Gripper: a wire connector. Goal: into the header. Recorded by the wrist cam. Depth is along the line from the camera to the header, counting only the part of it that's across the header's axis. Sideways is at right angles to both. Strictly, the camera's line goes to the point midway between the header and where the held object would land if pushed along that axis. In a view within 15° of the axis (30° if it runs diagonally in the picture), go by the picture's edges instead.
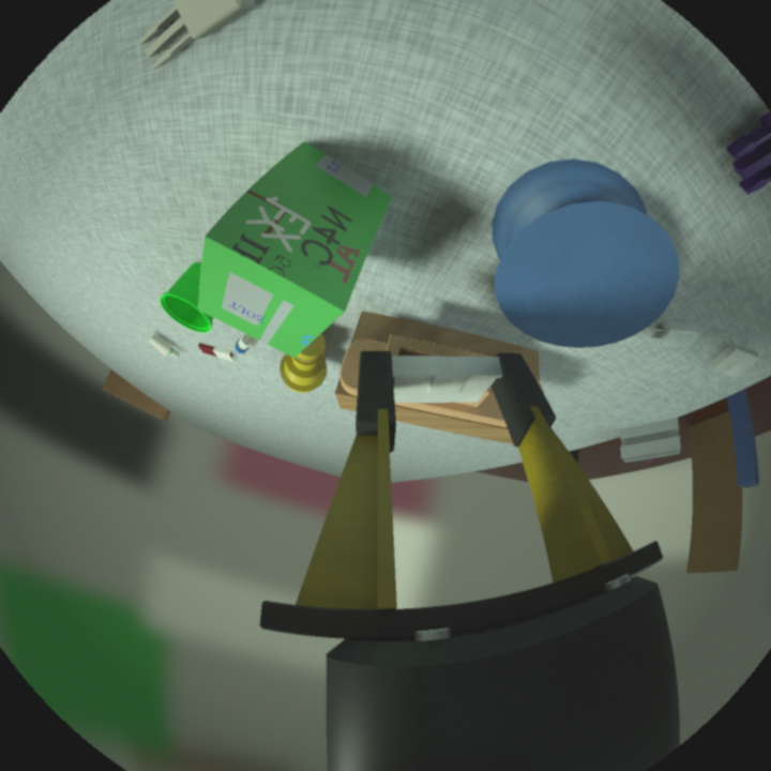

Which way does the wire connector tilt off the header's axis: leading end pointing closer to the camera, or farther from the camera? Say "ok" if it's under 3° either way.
ok

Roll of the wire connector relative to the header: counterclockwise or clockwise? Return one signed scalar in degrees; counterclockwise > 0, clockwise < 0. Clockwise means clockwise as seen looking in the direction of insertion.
13

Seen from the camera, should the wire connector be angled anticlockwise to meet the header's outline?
No

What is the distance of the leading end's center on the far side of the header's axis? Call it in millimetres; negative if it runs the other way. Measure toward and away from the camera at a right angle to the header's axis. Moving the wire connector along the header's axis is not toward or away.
-16.2

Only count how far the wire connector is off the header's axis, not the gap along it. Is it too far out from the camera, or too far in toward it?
Too far in toward the camera, 16.2 mm.

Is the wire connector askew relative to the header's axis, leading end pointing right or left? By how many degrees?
Right, 1°

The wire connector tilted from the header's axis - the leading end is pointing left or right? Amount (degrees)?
Right, 1°

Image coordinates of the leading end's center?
(435,395)

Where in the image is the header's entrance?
(439,362)

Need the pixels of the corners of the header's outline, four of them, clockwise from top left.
(400,346), (479,364), (478,378), (396,360)

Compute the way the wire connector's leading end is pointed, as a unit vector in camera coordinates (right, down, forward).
[-0.03, 0.43, 0.90]

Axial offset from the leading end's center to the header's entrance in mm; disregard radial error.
1.6 mm

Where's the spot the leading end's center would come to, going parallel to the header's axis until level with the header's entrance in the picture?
(434,396)

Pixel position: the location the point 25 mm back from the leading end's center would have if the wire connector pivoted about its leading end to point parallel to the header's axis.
(448,367)

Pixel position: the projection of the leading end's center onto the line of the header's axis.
(440,360)
